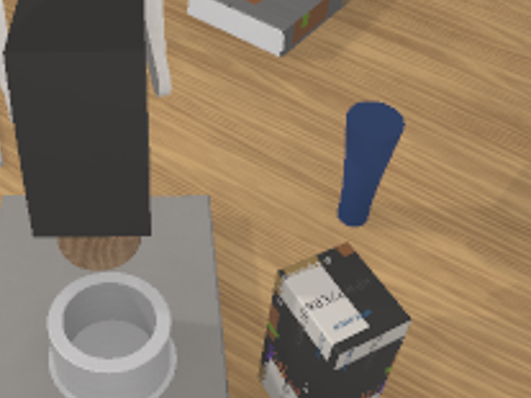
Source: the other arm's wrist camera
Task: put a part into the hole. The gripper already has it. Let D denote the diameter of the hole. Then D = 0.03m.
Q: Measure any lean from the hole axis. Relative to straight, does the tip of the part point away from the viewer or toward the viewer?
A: toward
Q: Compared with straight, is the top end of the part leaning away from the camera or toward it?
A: Away
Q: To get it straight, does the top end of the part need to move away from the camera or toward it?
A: Toward
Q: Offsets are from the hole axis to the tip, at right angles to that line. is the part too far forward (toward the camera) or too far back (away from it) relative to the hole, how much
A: too far back, 18 mm
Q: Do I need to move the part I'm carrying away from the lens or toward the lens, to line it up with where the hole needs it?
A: I need to move it toward the lens.
